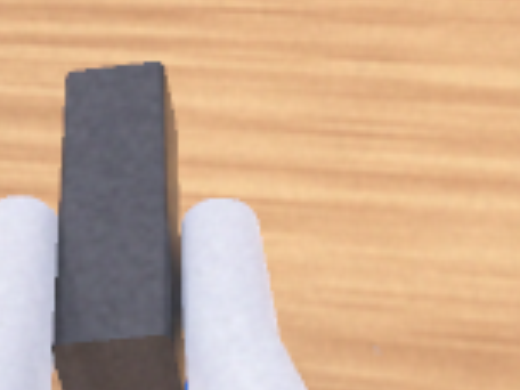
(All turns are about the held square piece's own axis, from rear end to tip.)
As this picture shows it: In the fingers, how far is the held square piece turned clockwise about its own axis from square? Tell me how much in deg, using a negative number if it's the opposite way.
-9.7
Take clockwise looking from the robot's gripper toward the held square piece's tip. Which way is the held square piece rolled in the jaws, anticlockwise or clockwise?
anticlockwise
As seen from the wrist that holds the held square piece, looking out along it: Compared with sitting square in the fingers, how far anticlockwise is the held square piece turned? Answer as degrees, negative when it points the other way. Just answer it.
9.7
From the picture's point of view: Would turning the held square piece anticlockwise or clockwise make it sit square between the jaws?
clockwise
